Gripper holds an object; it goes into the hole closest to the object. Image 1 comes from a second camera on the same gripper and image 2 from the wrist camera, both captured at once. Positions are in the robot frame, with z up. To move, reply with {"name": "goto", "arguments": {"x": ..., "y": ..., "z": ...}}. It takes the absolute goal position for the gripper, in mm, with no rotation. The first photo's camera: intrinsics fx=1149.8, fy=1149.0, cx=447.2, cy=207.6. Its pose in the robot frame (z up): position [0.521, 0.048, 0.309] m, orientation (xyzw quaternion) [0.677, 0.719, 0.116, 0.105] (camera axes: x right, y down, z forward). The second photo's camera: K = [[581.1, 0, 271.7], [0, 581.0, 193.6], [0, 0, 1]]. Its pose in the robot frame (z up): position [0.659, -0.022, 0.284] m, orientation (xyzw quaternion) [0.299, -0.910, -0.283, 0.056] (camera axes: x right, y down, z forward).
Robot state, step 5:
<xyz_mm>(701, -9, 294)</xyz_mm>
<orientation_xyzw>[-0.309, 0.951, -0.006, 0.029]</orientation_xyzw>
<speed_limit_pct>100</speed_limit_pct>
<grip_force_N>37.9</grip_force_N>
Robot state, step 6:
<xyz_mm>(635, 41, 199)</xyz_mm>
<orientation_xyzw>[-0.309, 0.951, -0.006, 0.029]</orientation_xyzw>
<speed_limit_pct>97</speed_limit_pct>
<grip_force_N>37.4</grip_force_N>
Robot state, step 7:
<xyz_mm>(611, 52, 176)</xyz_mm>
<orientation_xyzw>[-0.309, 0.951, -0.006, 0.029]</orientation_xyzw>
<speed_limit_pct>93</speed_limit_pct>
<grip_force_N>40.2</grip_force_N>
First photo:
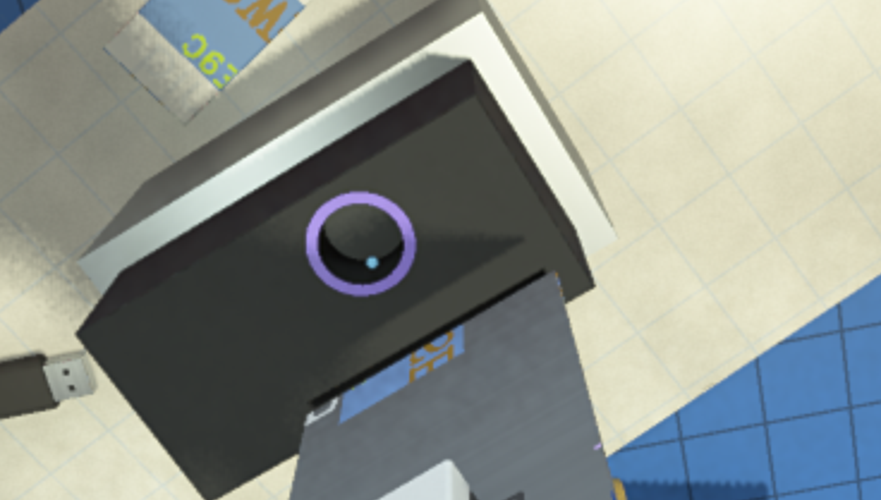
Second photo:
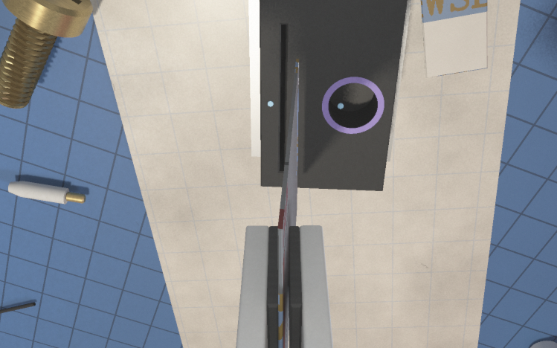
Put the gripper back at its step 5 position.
{"name": "goto", "arguments": {"x": 701, "y": -9, "z": 294}}
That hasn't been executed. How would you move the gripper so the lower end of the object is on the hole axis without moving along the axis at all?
{"name": "goto", "arguments": {"x": 618, "y": 52, "z": 176}}
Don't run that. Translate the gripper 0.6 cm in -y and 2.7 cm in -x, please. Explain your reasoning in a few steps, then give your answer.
Now at (611, 52, 176)
Move by (-27, -6, 0)
x: 611 - 27 = 584
y: 52 - 6 = 46
z: 176 + 0 = 176
=> {"name": "goto", "arguments": {"x": 584, "y": 46, "z": 176}}
